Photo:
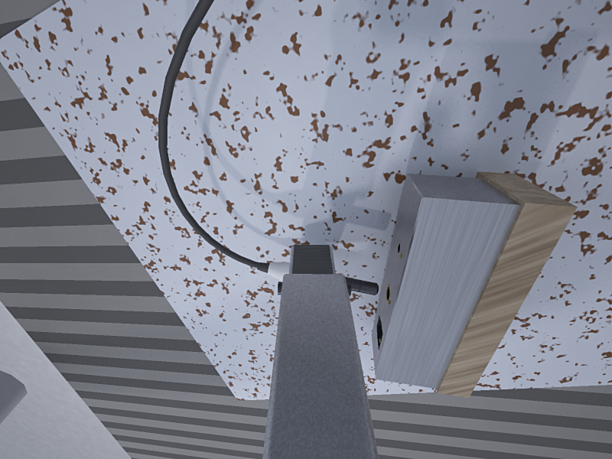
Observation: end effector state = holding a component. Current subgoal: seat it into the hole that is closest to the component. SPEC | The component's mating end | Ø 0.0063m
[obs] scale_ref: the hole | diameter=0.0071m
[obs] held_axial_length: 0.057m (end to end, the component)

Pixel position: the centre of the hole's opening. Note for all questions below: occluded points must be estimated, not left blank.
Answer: (388, 293)

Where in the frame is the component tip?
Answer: (377, 289)

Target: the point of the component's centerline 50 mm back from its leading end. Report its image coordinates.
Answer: (282, 270)

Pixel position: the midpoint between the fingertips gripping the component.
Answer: (311, 268)

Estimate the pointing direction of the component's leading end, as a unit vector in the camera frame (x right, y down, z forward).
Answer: [0.98, 0.19, -0.05]

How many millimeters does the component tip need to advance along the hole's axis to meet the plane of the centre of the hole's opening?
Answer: 5.3 mm

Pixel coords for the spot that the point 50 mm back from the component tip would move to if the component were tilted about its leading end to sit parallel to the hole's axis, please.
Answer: (281, 278)

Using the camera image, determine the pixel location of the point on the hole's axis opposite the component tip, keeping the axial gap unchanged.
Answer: (377, 292)

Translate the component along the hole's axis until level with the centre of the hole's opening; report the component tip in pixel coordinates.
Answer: (388, 290)

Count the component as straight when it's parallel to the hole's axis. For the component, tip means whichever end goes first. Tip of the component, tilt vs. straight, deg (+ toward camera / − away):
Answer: -5°

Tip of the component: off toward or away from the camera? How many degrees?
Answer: Away, 5°

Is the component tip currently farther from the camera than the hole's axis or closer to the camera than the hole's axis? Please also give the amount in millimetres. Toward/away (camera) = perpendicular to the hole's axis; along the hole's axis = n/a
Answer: Can't tell exactly from this view: probably between 1.0 mm closer and 9.0 mm farther. I'd look again from closer, or from another side.

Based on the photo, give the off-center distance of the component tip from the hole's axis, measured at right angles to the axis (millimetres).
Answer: 1.5 mm
